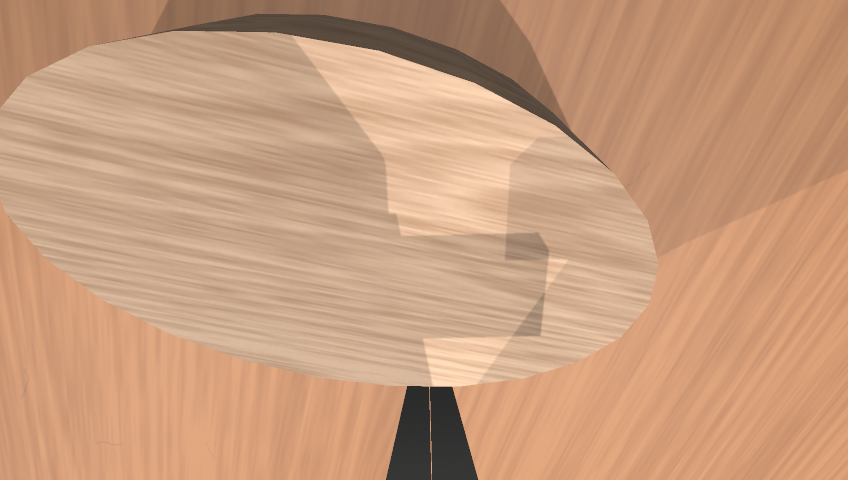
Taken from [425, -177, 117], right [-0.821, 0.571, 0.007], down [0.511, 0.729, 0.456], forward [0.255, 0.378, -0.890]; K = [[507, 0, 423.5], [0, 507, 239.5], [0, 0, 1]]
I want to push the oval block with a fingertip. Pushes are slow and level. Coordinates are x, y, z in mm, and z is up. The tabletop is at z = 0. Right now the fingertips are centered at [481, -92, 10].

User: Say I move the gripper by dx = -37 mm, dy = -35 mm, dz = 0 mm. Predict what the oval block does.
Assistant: It slides, and turns counterclockwise by about 20° (seen from above).
